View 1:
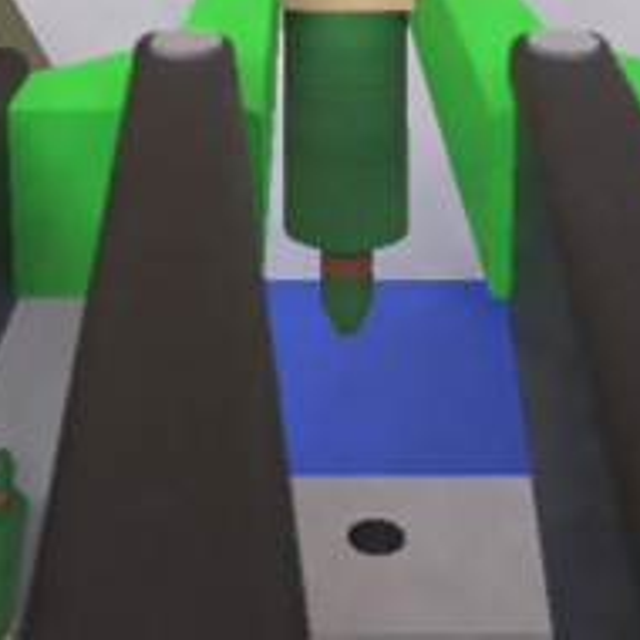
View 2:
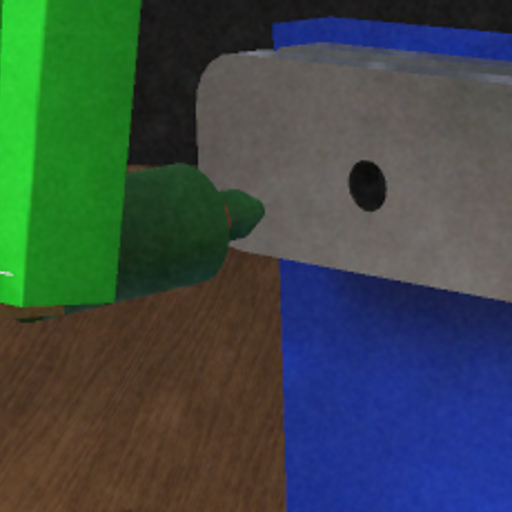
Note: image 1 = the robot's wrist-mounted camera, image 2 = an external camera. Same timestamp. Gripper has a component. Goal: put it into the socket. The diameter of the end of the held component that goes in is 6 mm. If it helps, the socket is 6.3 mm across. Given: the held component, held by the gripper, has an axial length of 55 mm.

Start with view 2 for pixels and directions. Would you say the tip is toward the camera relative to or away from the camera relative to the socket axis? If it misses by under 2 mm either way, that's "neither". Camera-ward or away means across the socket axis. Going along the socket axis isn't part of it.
Toward
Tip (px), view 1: (346, 331)
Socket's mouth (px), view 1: (376, 536)
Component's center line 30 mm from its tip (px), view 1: (345, 60)
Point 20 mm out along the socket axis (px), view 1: (376, 357)
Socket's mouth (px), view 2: (367, 186)
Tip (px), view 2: (257, 209)
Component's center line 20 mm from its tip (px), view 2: (131, 235)
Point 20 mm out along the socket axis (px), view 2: (256, 208)
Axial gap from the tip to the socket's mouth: 23 mm
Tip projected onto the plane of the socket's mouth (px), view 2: (386, 182)
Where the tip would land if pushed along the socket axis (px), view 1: (346, 541)
